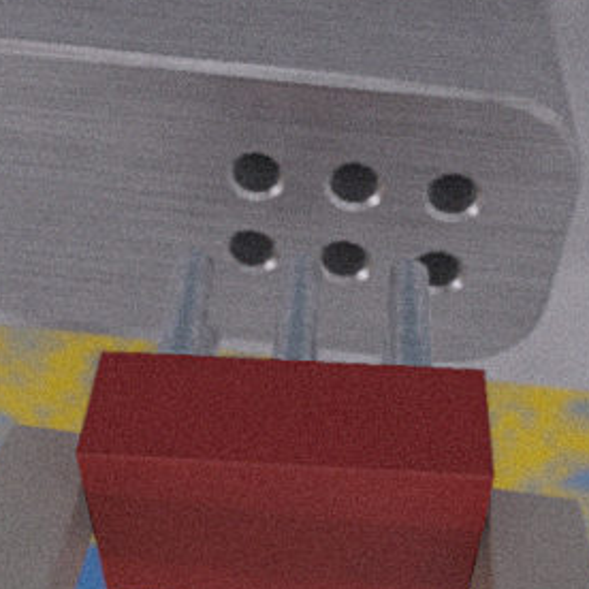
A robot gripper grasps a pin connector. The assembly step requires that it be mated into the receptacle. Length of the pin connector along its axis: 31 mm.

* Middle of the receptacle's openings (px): (348, 225)
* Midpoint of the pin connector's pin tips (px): (300, 306)
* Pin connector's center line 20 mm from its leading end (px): (290, 447)
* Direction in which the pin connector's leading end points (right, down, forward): [0.07, -0.67, 0.74]
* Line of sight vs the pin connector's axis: 47 degrees
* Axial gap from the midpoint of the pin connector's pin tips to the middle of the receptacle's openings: 12.7 mm
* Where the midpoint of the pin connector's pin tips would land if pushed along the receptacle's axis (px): (308, 238)
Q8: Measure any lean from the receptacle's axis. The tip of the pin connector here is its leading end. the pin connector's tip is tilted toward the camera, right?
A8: yes
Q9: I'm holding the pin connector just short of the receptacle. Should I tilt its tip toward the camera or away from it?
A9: Away from the camera.
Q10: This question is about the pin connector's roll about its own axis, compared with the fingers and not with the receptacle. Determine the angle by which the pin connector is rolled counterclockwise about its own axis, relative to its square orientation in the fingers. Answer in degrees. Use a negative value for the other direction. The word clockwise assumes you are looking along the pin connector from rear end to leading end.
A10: +3
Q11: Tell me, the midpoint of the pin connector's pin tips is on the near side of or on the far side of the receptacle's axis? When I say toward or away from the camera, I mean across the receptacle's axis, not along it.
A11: Far side
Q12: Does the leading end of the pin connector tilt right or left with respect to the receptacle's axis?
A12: Left
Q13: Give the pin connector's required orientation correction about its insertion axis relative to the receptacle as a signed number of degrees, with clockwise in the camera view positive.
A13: 4°
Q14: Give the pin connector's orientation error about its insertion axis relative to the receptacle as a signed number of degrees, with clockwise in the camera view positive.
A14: -4°
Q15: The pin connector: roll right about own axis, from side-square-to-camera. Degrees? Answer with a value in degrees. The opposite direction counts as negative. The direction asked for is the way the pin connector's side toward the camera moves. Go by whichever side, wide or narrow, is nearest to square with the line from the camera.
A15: -2
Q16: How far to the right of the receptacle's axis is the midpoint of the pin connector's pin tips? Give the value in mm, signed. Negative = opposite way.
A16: -4.8
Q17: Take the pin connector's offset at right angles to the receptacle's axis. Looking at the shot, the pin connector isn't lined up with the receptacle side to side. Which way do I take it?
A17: Right
